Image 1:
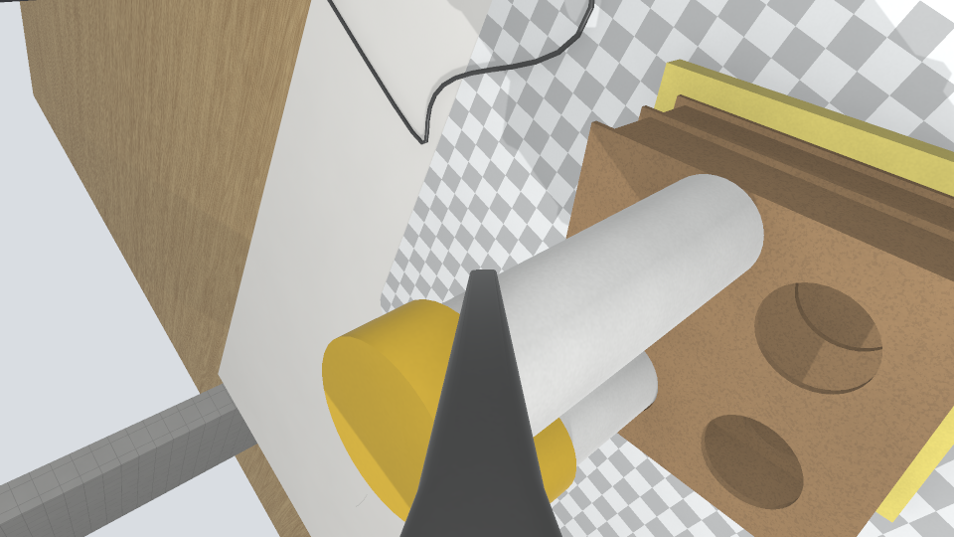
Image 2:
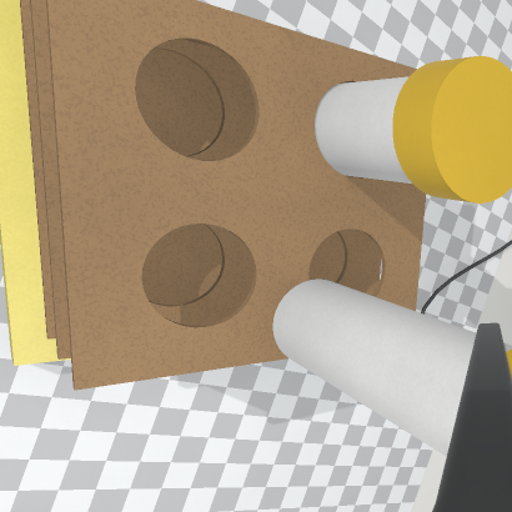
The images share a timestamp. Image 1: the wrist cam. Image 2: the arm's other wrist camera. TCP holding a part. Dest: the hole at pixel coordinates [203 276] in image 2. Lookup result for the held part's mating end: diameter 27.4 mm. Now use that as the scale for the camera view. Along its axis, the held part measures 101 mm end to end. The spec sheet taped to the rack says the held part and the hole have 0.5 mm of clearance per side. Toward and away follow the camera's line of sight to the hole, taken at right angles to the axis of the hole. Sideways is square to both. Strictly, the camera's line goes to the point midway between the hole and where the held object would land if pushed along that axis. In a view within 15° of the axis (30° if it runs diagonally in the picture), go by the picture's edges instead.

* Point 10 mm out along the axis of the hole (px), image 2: (216, 284)
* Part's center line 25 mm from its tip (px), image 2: (356, 341)
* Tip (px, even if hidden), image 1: (710, 226)
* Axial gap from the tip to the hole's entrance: 2 mm
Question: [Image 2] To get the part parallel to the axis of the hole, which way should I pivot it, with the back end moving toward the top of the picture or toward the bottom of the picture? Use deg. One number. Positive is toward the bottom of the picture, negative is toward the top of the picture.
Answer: 1
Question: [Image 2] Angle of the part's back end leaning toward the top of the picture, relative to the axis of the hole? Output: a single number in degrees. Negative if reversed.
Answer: 1
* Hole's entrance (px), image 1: (814, 339)
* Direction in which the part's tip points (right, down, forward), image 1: [0.71, -0.34, 0.61]
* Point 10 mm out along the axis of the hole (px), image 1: (796, 356)
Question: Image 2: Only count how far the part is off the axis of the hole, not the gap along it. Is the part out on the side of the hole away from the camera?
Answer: Yes
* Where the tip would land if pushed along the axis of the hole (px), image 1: (713, 225)
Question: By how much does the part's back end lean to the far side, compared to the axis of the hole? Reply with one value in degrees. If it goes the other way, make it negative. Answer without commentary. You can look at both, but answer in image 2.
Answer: -1
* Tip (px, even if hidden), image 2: (314, 321)
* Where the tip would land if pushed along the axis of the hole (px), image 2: (312, 320)
